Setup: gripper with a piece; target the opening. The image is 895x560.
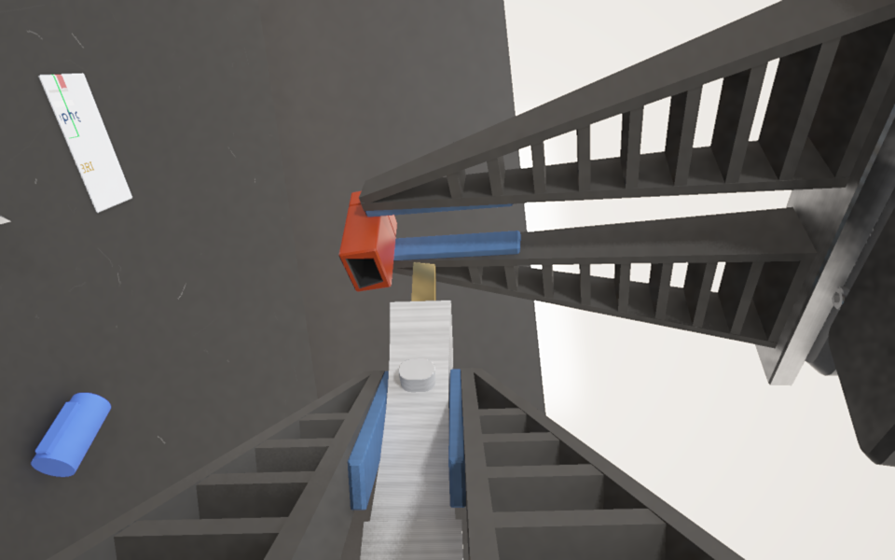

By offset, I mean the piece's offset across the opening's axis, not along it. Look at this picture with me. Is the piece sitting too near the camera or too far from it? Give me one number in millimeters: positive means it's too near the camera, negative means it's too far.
+3.1 mm
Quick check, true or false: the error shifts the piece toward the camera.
True
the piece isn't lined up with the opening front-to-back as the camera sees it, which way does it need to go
back, away from the camera
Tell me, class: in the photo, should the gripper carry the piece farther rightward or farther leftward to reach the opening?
It should carry it farther leftward.
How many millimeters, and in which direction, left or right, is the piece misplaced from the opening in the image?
13.4 mm, right
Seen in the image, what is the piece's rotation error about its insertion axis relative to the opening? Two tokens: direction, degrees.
clockwise 10
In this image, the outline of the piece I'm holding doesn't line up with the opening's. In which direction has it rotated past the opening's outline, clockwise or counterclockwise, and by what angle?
Clockwise, 10°.
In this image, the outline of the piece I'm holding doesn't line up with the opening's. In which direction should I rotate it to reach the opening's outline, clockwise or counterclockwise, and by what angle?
Counterclockwise, 10°.
